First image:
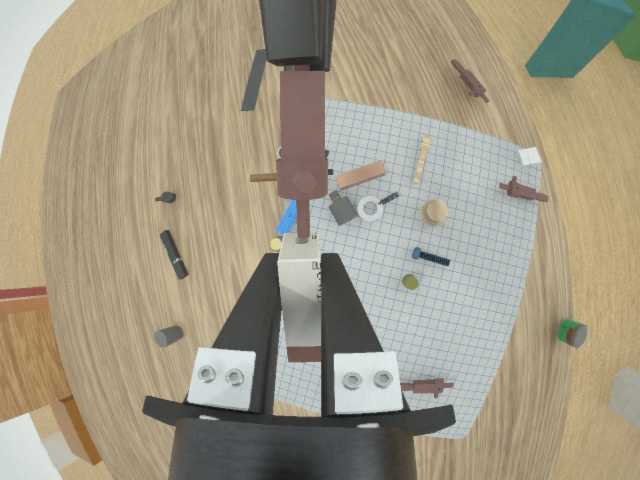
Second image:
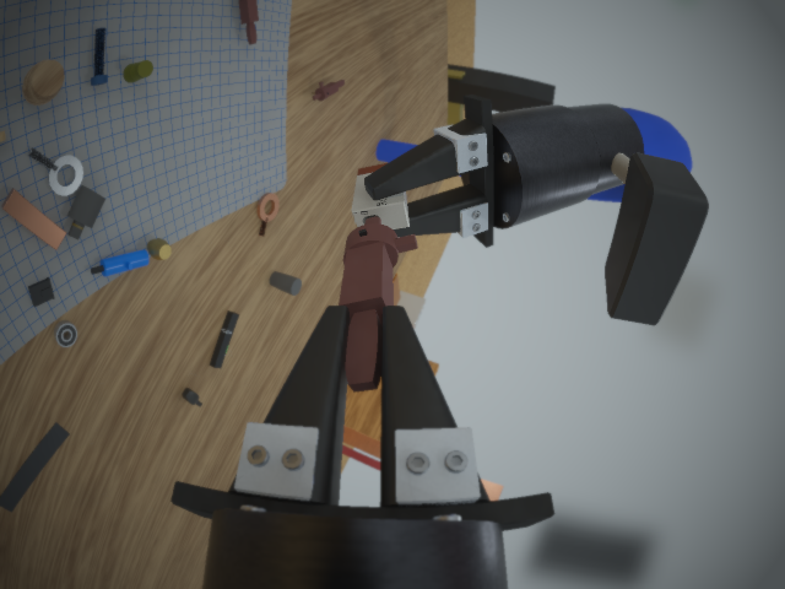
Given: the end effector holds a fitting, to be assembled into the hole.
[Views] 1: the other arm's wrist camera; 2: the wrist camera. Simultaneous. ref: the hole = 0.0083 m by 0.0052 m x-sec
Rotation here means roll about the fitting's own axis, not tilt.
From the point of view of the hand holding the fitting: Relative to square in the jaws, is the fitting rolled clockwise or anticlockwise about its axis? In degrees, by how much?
anticlockwise, 16°
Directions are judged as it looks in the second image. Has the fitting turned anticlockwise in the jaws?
yes
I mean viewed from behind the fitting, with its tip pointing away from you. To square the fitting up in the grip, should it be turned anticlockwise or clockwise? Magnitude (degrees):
clockwise, 16°
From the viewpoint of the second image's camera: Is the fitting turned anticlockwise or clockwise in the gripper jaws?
anticlockwise
